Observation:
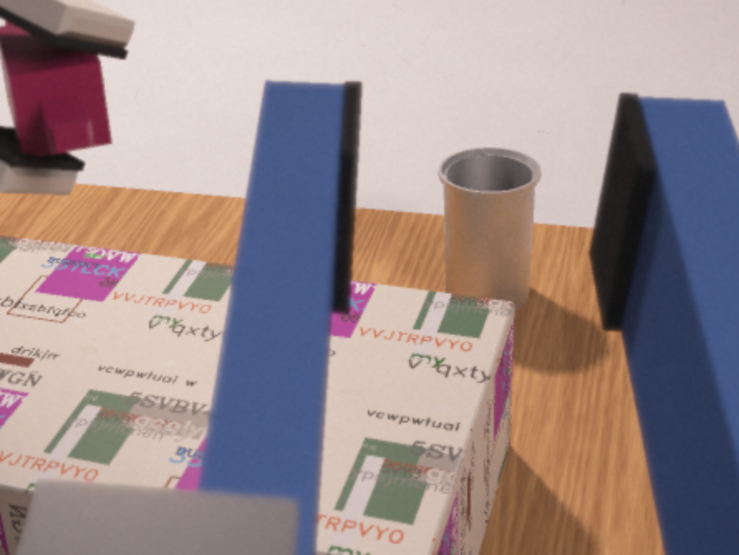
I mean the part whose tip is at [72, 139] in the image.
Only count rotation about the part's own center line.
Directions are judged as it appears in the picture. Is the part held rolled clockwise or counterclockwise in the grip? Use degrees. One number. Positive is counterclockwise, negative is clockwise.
29.4
